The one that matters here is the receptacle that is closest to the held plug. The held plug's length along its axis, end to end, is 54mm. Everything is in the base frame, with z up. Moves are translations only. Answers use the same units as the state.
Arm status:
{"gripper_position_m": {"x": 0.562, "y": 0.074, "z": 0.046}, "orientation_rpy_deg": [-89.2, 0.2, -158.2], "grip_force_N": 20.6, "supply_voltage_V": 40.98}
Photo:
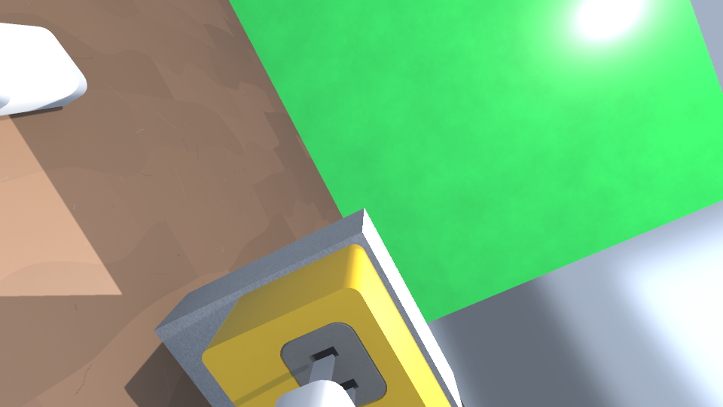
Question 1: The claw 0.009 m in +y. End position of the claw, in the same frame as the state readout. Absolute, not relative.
{"x": 0.562, "y": 0.083, "z": 0.046}
